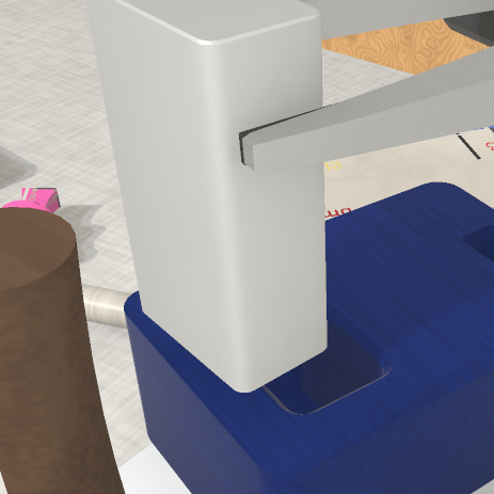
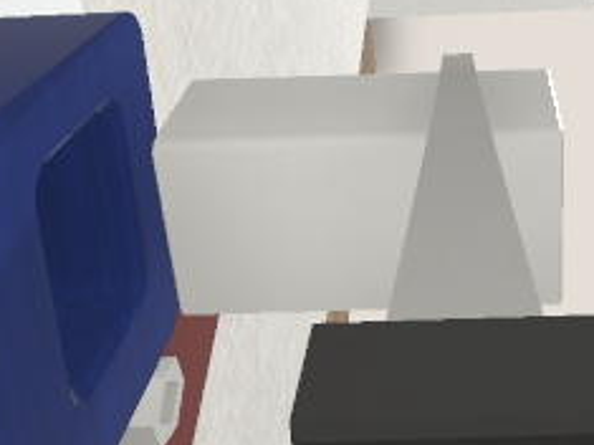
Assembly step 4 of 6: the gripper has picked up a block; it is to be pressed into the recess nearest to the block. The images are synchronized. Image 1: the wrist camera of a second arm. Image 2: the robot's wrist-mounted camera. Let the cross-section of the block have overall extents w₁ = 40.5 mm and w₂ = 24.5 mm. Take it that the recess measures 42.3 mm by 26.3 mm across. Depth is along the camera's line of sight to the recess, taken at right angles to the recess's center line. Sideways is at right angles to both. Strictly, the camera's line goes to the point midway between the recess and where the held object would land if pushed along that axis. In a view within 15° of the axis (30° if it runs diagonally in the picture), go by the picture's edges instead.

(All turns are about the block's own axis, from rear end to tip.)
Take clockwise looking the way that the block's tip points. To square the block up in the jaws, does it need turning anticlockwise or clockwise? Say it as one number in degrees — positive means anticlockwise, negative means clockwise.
-5

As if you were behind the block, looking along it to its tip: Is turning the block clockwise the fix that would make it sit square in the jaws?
Yes
